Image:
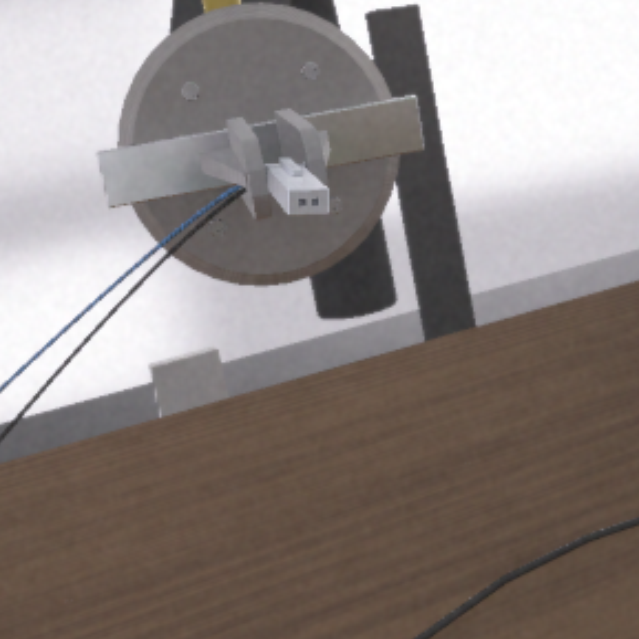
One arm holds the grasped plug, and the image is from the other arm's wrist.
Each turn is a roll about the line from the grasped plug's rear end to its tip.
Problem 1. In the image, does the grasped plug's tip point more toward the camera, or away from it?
Toward
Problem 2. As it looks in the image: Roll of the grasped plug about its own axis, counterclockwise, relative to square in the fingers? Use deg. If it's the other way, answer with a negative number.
-9
